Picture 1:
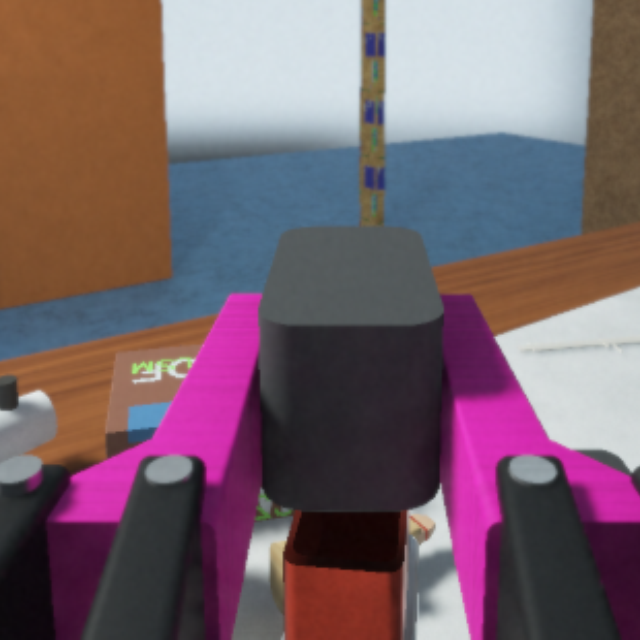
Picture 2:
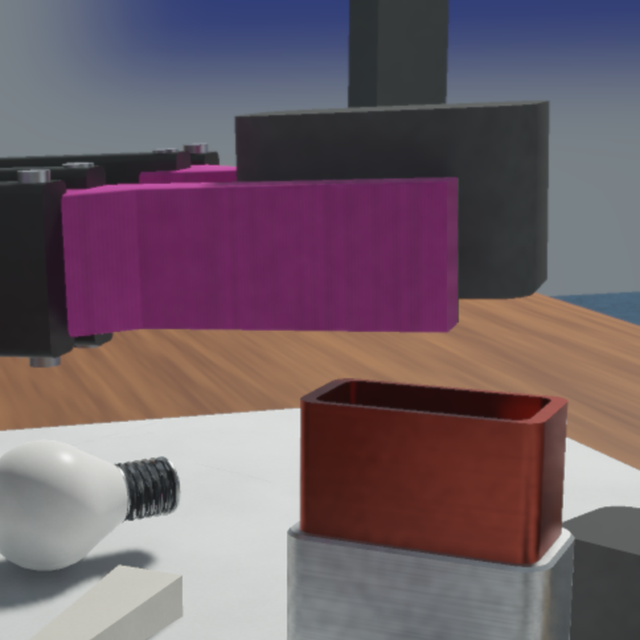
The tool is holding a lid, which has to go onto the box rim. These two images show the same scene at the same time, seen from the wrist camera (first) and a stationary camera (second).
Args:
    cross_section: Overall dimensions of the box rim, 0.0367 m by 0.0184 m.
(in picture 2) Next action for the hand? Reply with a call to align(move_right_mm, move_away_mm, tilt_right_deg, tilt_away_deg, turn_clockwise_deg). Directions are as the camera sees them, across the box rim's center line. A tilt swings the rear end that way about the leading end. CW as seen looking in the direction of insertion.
align(6.2, -1.9, 2, -1, 7)

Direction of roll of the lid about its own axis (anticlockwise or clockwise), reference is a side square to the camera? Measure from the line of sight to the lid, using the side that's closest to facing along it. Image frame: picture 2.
Clockwise
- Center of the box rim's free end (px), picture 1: [354, 493]
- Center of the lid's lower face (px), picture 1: [350, 422]
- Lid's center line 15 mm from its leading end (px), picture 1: [350, 334]
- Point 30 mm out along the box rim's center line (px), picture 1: [355, 327]
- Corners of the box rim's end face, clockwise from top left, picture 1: [318, 432], [411, 439], [403, 574], [279, 564]
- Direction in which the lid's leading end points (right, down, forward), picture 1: [0.00, 0.98, 0.18]
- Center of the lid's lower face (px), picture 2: [392, 286]
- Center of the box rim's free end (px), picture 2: [432, 399]
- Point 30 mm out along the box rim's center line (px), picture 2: [437, 197]
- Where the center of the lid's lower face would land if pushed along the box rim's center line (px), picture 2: [390, 395]
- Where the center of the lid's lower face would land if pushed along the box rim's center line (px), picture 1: [350, 517]
